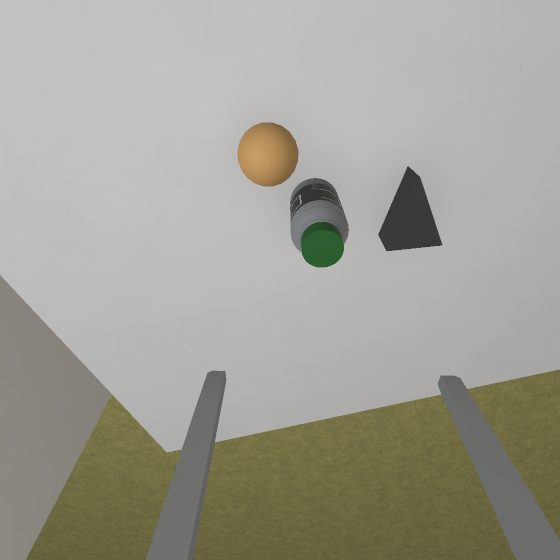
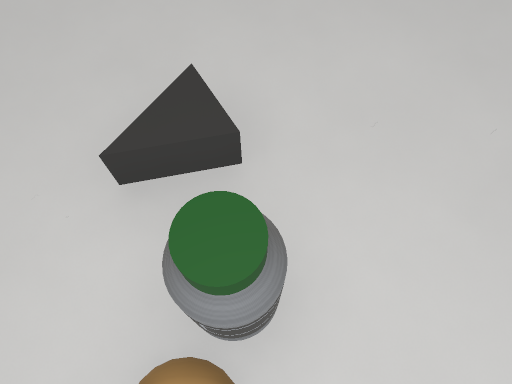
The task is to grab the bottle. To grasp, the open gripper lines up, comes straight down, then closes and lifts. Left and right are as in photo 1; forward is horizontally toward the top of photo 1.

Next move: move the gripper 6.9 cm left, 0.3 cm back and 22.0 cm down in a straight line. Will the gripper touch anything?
Yes.
